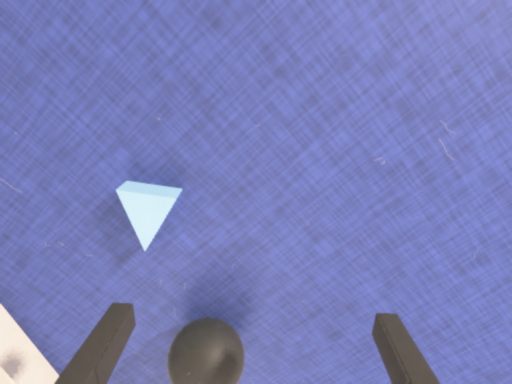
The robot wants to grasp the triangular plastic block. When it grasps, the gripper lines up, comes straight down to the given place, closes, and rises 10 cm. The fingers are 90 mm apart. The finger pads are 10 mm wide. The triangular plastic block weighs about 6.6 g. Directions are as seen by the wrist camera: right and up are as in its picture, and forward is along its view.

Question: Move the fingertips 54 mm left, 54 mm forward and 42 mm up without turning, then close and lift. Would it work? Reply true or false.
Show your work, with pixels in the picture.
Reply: Open fingertips: [73, 199] and [237, 205]
Their height above the table: 4 mm
Way in: clear.
The fingers overlap it by 10 mm from their tips.
Width at the pads: 27 mm
Once gripped, the pads press on it about 25° from head-on.
Weight: about 6.6 g
Center of mass: [150, 208], 3 mm horizontally from the middle of where it's gripped
The pads can hold that.
Answer: true
